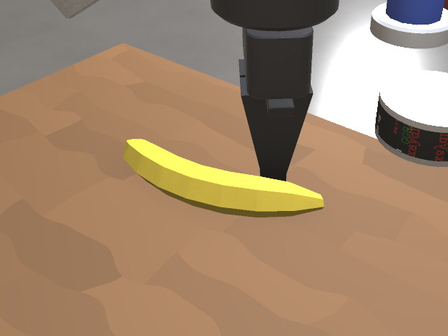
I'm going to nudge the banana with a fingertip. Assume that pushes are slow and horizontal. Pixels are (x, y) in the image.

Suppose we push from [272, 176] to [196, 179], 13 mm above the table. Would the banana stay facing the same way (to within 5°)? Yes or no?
No
